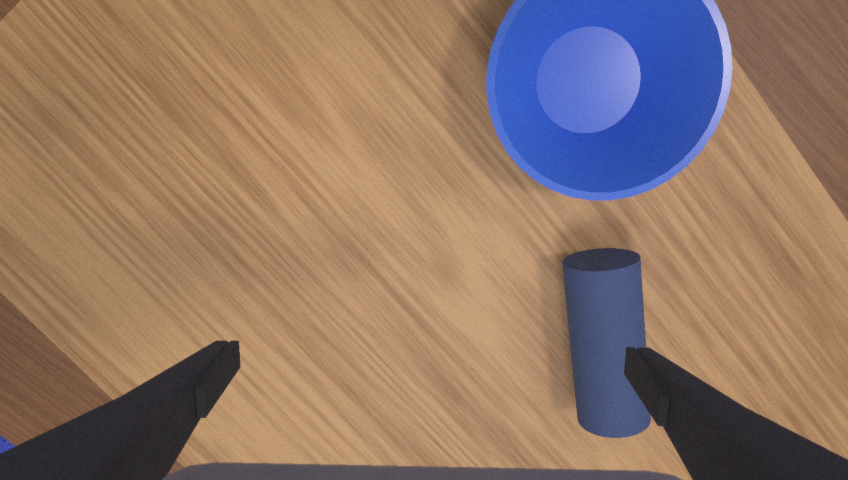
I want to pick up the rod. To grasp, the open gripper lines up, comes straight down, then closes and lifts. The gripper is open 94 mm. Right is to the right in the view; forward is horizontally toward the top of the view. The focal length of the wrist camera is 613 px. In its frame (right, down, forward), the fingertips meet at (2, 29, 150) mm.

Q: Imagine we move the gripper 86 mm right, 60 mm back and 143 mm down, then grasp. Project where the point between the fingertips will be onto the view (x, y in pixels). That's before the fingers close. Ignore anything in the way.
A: (608, 345)

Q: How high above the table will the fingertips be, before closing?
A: 17 mm

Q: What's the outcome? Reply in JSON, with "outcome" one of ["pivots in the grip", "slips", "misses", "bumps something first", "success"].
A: {"outcome": "success"}
